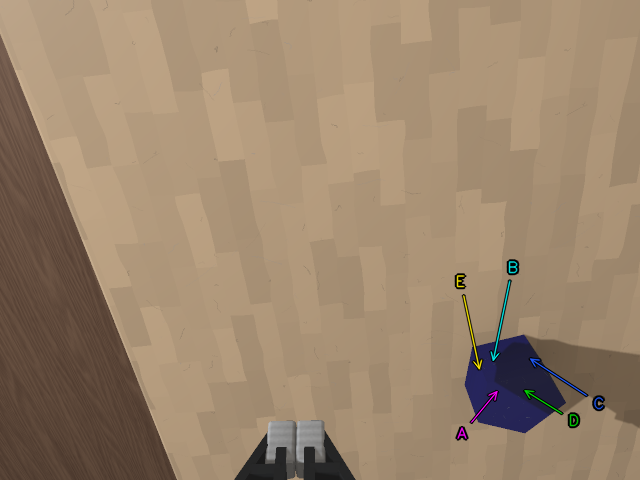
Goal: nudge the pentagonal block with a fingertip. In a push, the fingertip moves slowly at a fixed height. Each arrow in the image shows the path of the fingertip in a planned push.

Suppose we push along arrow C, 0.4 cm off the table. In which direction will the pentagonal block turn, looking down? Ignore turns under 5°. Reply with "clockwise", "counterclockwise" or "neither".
counterclockwise
